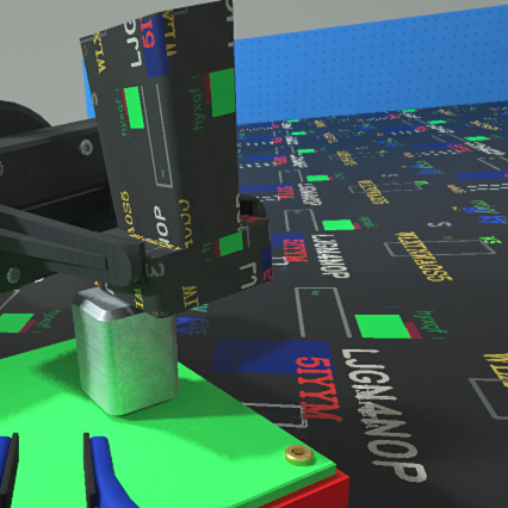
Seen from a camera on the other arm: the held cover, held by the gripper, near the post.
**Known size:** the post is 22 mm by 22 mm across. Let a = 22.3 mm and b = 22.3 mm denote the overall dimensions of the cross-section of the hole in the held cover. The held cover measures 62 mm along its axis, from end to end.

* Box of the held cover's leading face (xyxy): [96, 254, 277, 320]
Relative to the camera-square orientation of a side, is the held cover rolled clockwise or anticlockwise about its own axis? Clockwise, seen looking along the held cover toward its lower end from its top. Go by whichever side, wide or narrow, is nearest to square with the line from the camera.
Anticlockwise
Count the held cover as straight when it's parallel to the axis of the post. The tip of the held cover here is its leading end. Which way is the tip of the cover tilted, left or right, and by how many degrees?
Right, 4 degrees
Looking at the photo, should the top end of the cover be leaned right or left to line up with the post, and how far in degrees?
Right, 4°
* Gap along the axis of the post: 2 mm
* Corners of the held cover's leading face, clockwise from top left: [96, 287], [198, 254], [277, 278], [159, 320]
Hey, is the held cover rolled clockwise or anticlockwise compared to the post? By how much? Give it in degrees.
Clockwise, 1°
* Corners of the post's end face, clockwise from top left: [75, 292], [133, 277], [168, 294], [106, 311]
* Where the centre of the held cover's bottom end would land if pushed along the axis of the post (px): [181, 289]
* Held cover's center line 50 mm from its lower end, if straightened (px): [172, 75]
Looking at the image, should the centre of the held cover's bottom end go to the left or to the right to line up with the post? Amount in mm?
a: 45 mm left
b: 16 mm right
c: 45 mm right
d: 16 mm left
d
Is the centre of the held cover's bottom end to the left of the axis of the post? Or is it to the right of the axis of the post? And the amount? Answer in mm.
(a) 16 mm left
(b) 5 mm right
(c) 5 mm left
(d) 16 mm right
d
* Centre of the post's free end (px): [120, 293]
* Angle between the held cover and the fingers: 86°
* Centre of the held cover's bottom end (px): [181, 283]
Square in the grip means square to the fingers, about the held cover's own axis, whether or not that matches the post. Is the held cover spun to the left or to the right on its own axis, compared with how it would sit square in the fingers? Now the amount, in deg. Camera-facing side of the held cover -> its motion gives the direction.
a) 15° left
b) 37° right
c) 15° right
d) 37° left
a
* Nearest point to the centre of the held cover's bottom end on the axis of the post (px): [120, 287]
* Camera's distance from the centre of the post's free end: 16.1 cm
